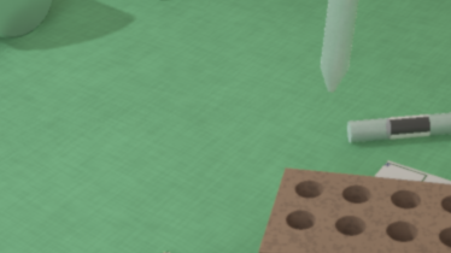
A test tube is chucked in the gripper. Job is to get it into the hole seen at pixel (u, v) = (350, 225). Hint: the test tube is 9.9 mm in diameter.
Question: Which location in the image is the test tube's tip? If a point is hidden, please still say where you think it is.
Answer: [331, 90]
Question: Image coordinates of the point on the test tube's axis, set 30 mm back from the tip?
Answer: [342, 8]
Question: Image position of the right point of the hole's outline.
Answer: [366, 226]
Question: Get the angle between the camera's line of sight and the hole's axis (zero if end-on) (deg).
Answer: 48.4°
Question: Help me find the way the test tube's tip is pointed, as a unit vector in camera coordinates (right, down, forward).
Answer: [-0.04, 0.83, 0.55]
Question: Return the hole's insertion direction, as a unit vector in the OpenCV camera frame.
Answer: [0.07, 0.76, 0.65]
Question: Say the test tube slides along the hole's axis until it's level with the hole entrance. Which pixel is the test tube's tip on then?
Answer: [329, 153]
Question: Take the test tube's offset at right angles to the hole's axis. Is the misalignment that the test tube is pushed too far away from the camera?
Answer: Yes
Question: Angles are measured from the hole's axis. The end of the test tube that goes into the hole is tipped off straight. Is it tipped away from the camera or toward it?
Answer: toward
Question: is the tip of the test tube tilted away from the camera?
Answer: no
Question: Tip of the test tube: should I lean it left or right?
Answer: Right.
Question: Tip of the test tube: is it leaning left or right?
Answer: Left.
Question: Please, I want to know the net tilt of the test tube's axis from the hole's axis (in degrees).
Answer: 9.9°
